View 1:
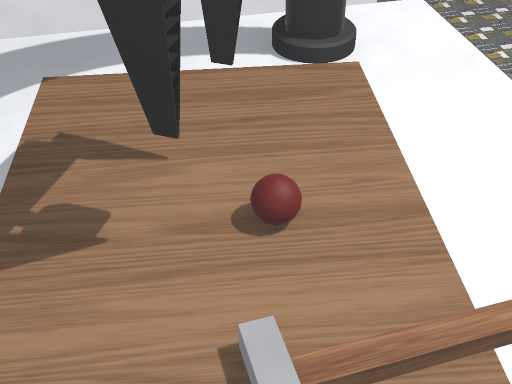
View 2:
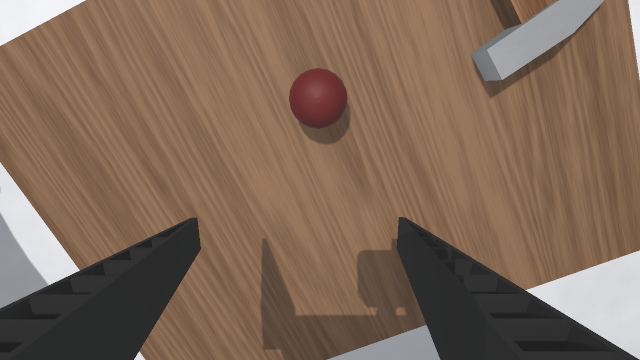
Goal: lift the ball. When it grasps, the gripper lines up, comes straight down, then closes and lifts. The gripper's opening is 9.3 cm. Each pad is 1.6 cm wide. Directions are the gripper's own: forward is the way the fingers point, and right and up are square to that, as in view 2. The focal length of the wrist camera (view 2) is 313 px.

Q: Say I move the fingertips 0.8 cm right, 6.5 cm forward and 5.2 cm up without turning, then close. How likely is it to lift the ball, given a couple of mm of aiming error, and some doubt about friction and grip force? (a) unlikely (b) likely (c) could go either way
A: b

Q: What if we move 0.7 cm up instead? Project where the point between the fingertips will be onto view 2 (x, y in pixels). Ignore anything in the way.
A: (298, 219)

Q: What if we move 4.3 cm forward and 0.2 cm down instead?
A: (303, 205)
